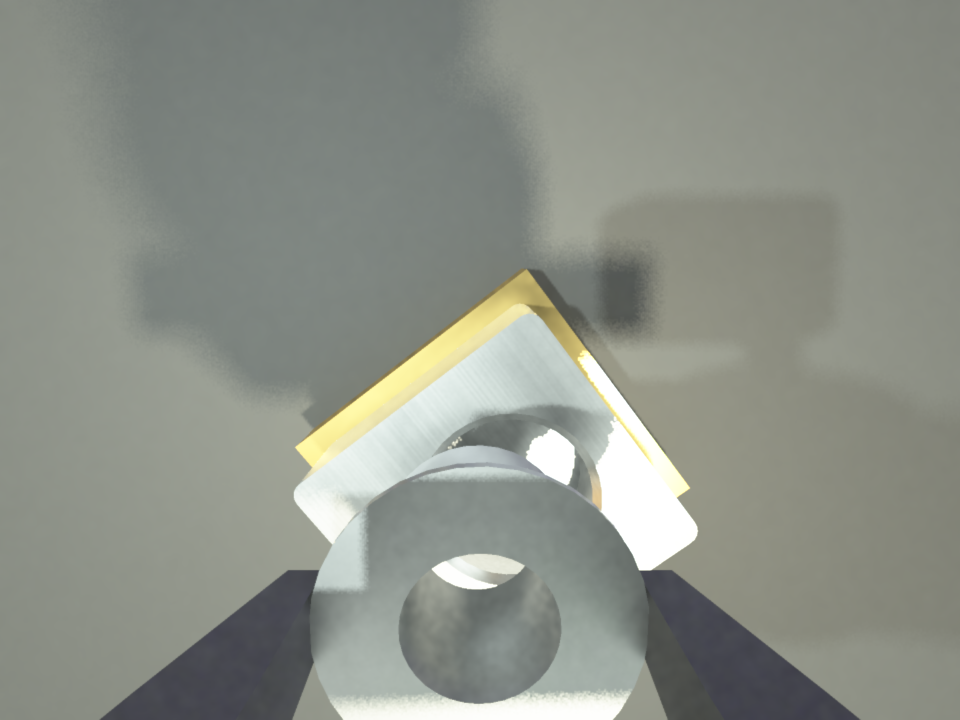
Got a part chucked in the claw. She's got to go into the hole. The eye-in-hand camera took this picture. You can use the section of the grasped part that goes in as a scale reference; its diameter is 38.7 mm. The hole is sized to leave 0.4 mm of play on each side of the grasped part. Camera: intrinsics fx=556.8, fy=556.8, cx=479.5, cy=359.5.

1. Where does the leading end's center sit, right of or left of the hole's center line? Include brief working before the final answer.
Leading end at [477, 534], hole at [510, 502]
Gap along the axis ≈ 14.6 mm
Pushed straight in, it lands at [477, 504]
Its miss has a component of 33.3 px left
Scale that way ≈ 4.22 px/mm
Offset = 33.3 / 4.22 = 7.9 mm
Answer: left
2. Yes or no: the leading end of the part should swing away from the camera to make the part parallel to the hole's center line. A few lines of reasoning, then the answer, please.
If it were straight, the part would be seen about 27° from end-on
It's seen about 26° from end-on
Its rear end leans 27 - 26 = 1° towards the camera, so its leading end points away from the camera
Answer: no
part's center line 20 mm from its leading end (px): [478, 585]
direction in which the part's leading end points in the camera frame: [-0.02, -0.14, 0.99]
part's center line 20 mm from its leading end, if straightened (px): [476, 588]
